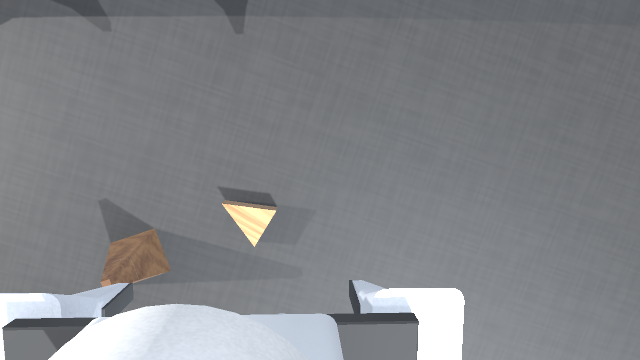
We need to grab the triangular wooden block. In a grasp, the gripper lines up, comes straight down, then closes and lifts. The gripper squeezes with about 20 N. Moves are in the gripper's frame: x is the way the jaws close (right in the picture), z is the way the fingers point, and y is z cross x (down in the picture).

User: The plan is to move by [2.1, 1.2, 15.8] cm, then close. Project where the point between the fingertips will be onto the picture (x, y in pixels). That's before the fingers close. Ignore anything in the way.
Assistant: [298, 224]

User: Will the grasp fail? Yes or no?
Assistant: Yes
